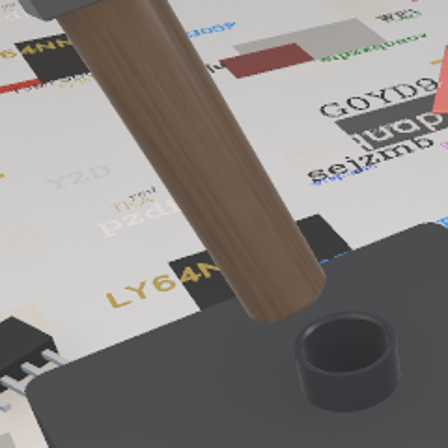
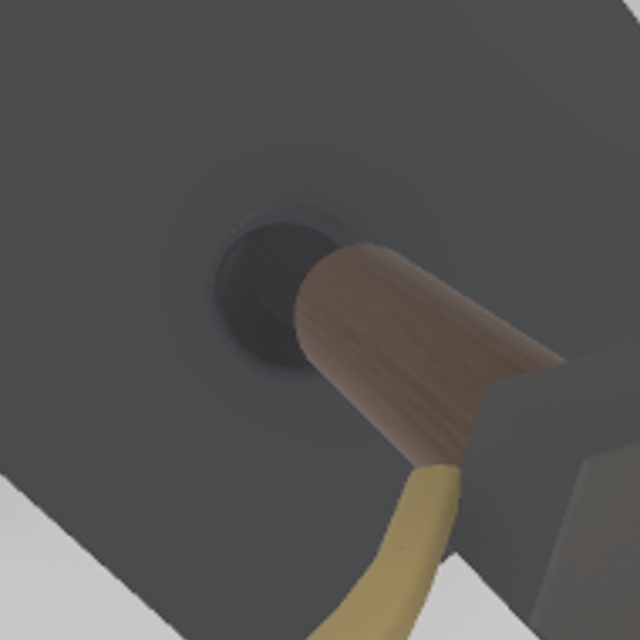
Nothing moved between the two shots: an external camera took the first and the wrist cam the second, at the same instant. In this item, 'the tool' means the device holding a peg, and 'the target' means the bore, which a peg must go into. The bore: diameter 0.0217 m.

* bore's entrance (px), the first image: [345, 342]
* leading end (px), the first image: [290, 299]
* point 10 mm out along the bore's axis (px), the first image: [340, 311]
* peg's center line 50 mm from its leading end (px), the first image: [182, 123]
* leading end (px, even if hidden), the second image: [360, 314]
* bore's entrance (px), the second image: [290, 300]
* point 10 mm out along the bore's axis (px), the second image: [283, 313]
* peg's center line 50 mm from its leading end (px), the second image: [476, 406]
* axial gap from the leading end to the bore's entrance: 14 mm
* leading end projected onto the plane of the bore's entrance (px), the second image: [366, 295]
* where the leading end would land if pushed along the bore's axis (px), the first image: [299, 342]
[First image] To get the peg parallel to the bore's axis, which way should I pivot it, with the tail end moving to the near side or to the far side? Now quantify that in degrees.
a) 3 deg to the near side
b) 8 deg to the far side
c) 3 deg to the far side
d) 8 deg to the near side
d
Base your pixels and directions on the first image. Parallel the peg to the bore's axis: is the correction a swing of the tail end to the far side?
no
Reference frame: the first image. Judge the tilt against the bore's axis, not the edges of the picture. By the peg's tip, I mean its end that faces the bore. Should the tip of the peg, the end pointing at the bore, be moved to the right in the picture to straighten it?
No
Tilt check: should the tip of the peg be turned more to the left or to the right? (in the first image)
left
